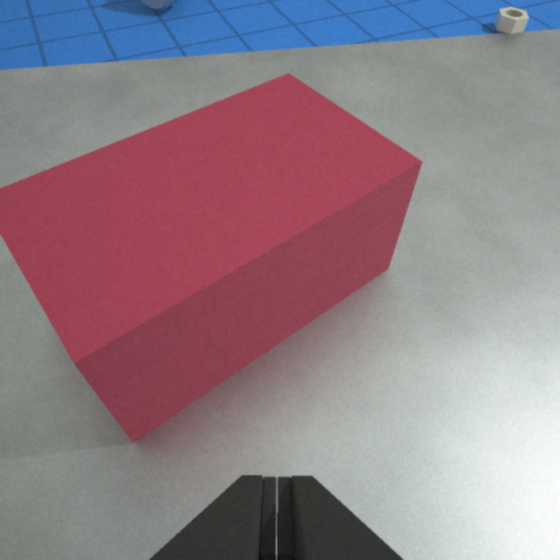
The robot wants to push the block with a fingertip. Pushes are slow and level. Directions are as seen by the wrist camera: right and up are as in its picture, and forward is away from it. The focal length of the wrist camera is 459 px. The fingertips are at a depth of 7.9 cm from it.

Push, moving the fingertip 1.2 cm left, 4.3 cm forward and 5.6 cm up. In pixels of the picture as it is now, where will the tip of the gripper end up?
(233, 227)

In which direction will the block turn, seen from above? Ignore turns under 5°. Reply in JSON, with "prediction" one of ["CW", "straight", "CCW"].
{"prediction": "straight"}
